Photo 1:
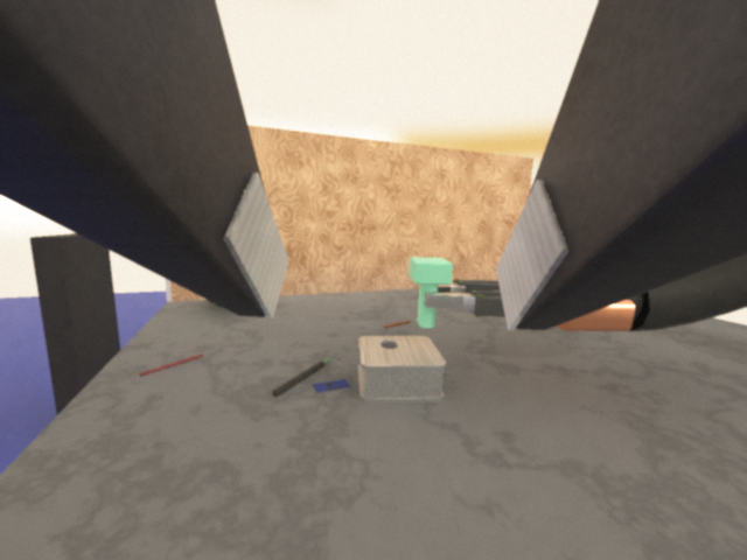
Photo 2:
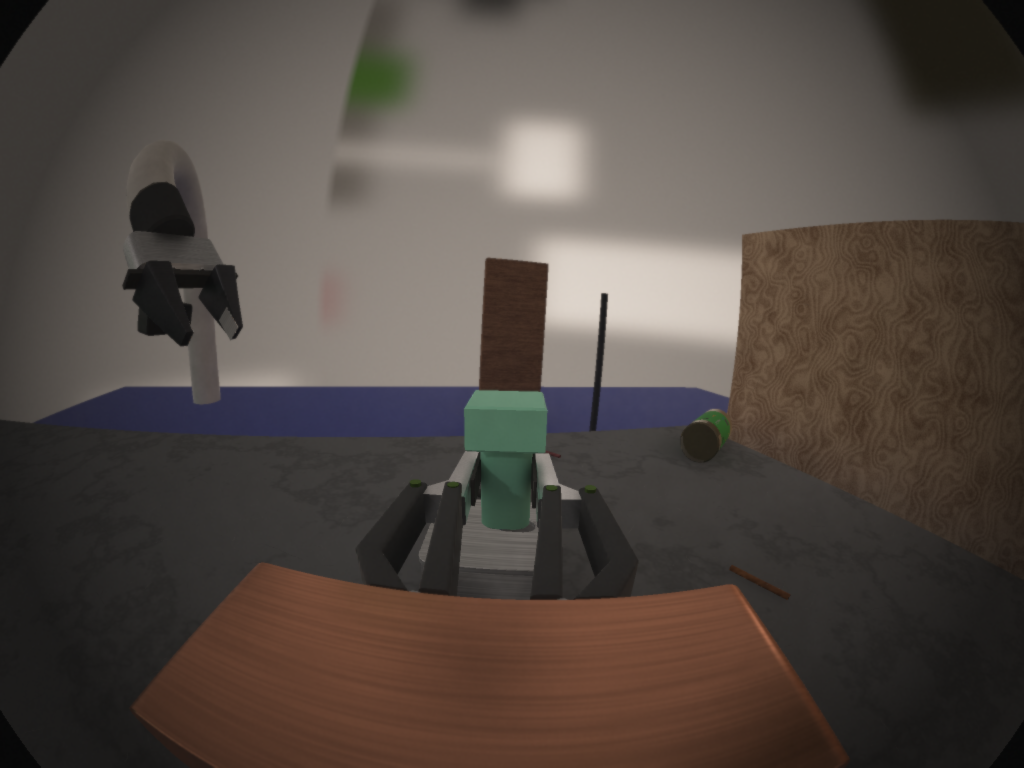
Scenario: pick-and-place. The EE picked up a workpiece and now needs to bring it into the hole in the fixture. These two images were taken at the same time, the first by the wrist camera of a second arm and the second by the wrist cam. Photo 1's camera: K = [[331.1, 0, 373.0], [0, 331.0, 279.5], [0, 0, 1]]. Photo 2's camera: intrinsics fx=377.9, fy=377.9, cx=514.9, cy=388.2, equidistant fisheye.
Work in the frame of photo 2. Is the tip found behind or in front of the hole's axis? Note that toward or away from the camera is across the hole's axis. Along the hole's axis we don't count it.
in front

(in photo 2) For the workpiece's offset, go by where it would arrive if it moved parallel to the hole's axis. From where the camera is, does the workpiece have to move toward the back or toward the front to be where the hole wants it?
back

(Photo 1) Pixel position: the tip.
(425, 324)

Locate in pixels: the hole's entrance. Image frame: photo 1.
(388, 343)

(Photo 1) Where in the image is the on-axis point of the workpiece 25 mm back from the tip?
(427, 300)

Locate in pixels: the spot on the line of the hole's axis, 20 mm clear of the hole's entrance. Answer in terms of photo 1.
(389, 325)

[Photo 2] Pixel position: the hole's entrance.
(515, 524)

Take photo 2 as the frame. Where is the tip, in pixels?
(505, 522)

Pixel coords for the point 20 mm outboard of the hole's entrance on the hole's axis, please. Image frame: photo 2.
(517, 496)

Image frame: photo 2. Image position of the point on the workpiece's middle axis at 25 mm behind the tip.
(506, 478)

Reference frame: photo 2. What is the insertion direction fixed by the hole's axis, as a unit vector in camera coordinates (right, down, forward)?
[-0.06, 0.98, 0.19]

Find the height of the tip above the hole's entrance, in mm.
23

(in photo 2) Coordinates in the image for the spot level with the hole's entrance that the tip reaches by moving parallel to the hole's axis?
(503, 557)

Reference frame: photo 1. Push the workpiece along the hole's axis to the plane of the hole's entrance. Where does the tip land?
(424, 345)
